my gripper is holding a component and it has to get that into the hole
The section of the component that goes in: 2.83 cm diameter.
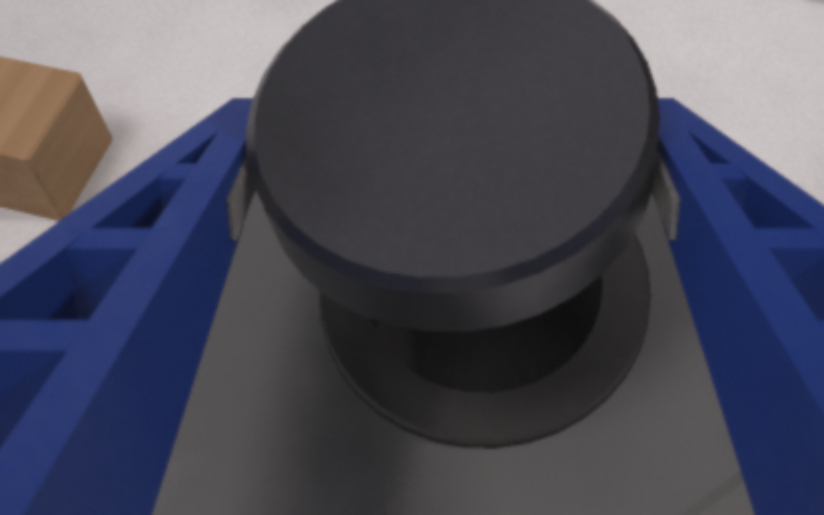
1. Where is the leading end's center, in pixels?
x=469, y=236
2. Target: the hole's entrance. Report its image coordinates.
x=483, y=280
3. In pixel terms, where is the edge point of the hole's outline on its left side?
x=366, y=286
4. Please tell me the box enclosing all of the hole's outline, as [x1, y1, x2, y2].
[367, 182, 602, 392]
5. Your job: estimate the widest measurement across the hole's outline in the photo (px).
236
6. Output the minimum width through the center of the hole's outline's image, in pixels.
209
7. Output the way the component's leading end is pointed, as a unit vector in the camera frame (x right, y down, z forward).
[0.09, 0.62, 0.78]
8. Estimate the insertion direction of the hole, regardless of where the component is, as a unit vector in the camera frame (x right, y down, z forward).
[0.05, 0.62, 0.78]
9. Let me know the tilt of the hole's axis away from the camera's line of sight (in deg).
29
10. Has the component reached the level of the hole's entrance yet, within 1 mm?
No
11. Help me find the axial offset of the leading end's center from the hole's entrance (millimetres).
10.7
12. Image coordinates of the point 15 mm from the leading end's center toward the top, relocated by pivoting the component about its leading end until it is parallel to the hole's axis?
x=464, y=159
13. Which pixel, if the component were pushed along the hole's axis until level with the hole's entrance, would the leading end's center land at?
x=472, y=283
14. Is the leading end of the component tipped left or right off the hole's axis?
Right
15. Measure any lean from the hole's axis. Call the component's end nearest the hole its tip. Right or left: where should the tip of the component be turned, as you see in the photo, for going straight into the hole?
left
